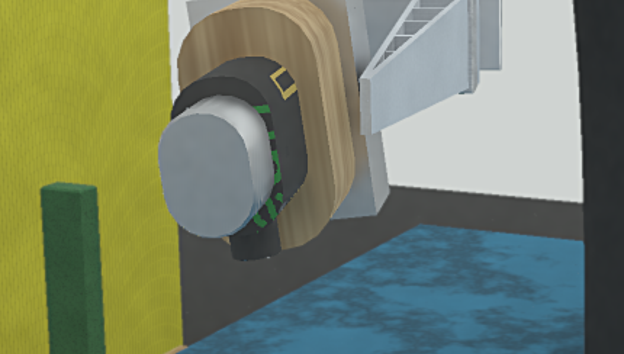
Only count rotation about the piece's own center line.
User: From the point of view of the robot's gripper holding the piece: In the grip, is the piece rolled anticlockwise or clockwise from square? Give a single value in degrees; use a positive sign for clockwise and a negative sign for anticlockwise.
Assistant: 7
